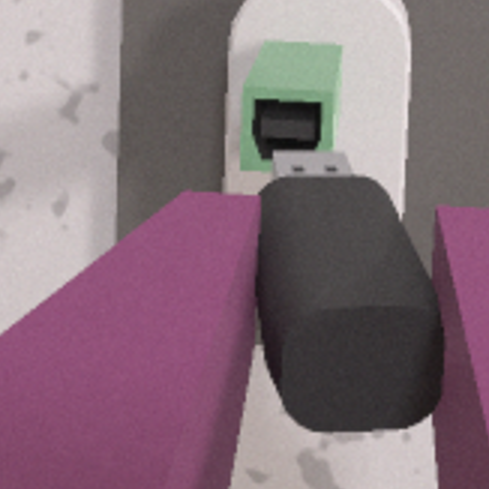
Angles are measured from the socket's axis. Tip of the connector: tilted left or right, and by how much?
Left by 11°

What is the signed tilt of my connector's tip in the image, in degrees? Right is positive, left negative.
-11°

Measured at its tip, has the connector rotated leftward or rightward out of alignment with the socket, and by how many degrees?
Leftward, 11°

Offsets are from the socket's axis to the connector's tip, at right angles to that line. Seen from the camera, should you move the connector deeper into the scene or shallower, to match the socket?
Shallower

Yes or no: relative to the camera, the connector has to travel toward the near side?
Yes

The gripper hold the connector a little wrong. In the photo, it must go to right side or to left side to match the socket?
Left side

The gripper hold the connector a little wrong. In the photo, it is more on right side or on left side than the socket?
Right side

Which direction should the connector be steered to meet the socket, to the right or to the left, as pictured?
It should be steered to the left.
